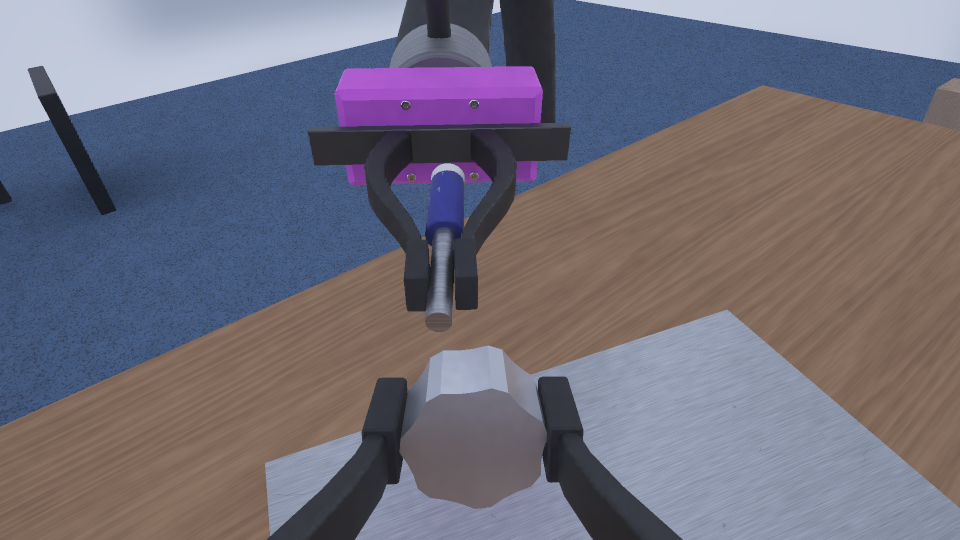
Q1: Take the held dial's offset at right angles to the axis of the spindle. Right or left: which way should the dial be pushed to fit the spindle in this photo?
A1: It should be pushed to the left.
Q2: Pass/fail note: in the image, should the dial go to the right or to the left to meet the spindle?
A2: To the left
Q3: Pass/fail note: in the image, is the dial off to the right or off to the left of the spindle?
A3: Off to the right
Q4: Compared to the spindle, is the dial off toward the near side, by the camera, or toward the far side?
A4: Toward the near side, 5.9 mm.
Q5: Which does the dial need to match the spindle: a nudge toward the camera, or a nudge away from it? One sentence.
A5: It needs a nudge away from the camera.
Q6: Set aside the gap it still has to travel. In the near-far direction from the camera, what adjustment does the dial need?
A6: Move it farther from the camera.
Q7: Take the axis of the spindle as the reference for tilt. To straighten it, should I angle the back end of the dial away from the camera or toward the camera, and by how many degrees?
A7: Away from the camera, 17 degrees
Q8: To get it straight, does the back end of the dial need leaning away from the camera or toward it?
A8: Away from the camera
